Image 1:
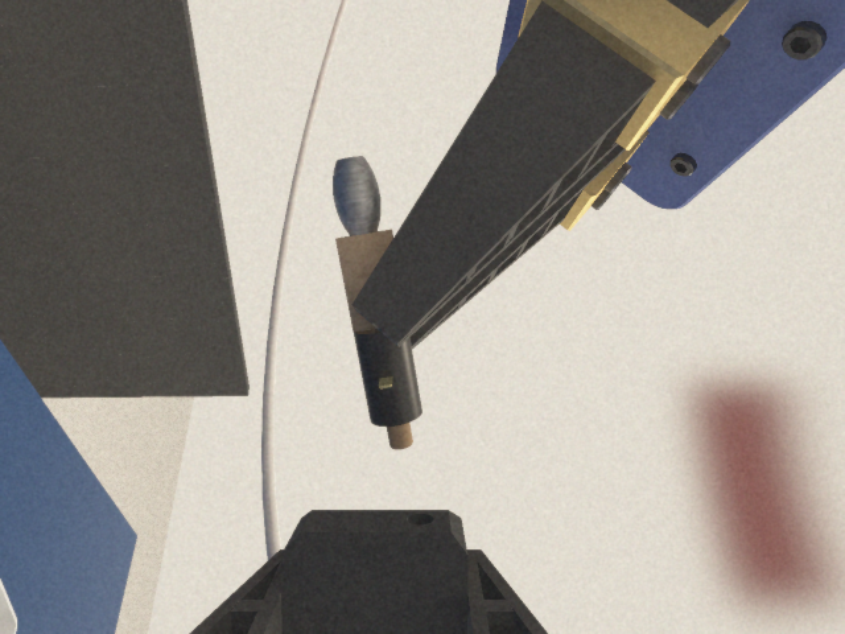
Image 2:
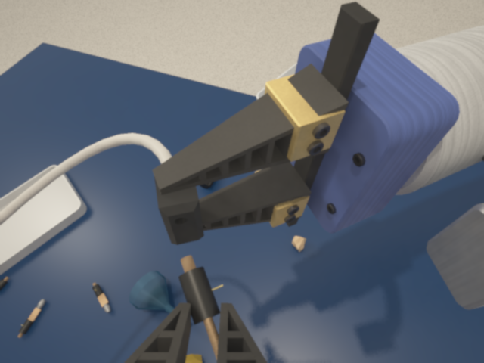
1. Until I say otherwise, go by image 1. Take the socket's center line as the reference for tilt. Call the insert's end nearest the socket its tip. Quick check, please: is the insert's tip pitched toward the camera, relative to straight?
No

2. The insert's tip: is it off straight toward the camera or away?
Away, by 9°.

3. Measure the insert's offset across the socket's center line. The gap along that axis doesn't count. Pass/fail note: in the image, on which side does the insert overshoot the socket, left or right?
Left

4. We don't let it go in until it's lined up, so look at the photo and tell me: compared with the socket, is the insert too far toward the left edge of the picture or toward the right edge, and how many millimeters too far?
Toward the left edge, 2.9 mm

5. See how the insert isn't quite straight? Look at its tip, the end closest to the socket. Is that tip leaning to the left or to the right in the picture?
Right

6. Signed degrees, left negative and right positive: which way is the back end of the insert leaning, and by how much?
-9°

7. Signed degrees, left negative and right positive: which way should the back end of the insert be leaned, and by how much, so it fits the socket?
+9°
